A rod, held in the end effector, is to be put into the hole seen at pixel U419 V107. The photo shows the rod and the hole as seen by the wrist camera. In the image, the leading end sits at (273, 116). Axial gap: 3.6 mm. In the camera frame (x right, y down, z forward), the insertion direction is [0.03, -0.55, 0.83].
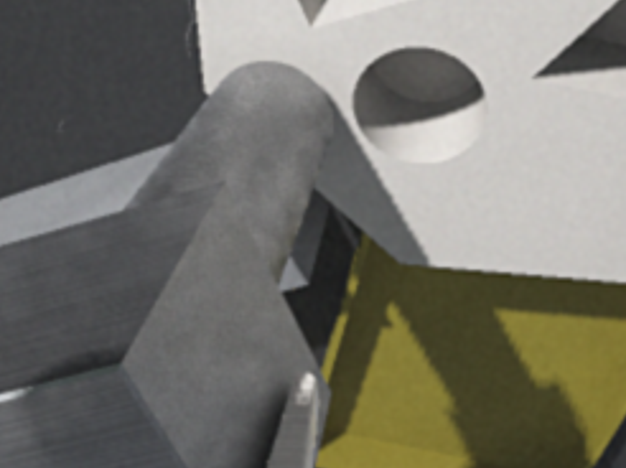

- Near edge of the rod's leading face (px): (285, 67)
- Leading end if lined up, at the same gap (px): (418, 114)
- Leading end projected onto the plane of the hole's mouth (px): (276, 109)
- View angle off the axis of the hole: 30.7 deg
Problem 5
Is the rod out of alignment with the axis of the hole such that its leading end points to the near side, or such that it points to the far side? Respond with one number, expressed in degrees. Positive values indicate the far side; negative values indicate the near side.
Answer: 7.8
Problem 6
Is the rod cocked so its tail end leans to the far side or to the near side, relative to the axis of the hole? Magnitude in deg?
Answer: 7.8 deg to the near side
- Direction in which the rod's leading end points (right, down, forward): [0.00, -0.44, 0.90]
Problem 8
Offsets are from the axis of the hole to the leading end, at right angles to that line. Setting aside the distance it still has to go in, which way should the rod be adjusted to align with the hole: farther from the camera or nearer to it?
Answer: Nearer
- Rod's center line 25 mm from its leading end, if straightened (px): (249, 172)
